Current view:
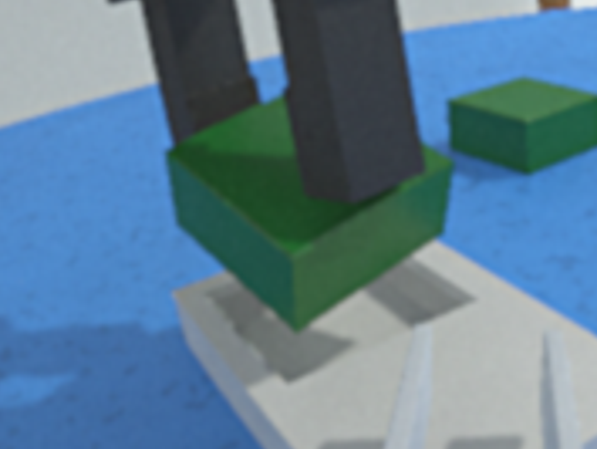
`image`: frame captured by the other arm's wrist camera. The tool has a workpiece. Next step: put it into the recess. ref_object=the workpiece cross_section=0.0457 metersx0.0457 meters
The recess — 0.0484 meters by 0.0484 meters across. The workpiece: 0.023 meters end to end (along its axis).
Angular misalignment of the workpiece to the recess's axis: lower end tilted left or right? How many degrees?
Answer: left, 6°
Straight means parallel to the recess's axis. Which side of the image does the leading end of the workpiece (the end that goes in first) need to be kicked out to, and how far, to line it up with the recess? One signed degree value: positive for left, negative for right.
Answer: -6°
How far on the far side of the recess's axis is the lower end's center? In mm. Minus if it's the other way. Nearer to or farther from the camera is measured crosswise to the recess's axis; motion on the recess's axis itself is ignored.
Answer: -1.1
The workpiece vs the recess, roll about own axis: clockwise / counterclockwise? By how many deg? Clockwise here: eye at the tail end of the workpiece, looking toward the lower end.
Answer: counterclockwise, 13°
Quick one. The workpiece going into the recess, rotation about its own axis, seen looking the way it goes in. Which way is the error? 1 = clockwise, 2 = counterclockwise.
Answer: 2
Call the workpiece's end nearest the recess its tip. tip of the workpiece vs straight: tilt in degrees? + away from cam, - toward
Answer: +19°
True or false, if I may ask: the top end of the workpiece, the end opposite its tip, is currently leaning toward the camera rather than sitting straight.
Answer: True
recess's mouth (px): (332, 296)
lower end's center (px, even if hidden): (308, 230)
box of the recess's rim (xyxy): [212, 234, 466, 378]
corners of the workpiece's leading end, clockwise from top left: (180, 226), (319, 150), (440, 235), (297, 332)
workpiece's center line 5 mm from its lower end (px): (308, 214)
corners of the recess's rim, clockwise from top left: (212, 293), (367, 234), (466, 299), (286, 378)
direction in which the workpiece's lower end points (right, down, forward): [-0.13, 0.64, 0.76]
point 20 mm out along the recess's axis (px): (319, 224)
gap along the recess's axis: 19.5 mm
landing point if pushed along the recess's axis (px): (321, 300)
